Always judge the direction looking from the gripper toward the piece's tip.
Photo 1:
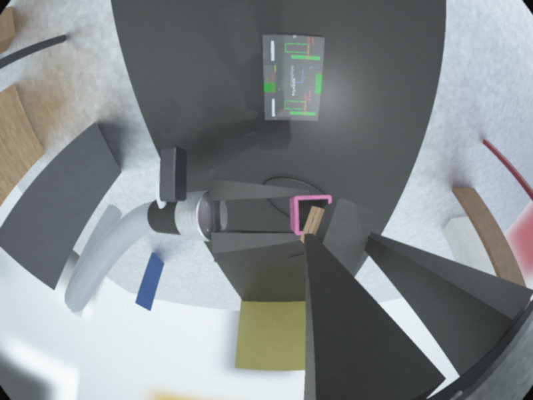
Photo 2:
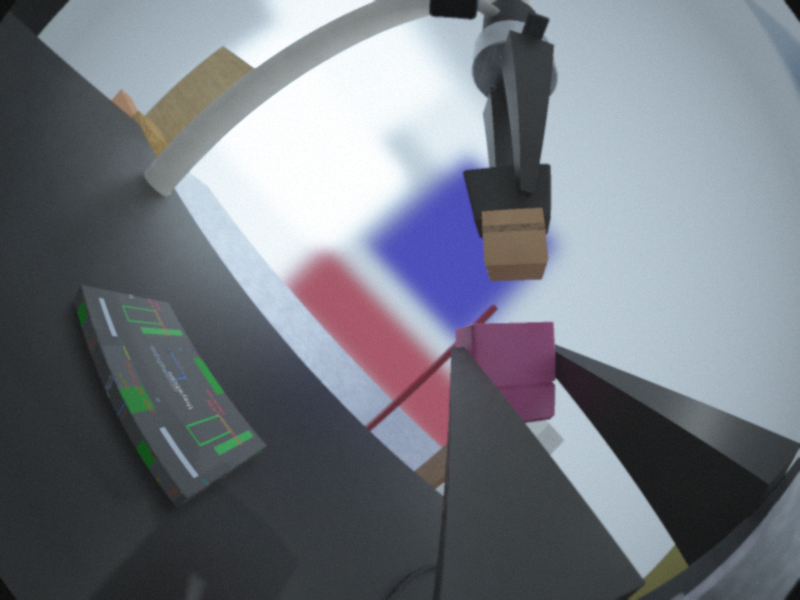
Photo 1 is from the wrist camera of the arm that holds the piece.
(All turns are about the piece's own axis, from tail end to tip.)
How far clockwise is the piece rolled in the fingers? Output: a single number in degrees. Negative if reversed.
22
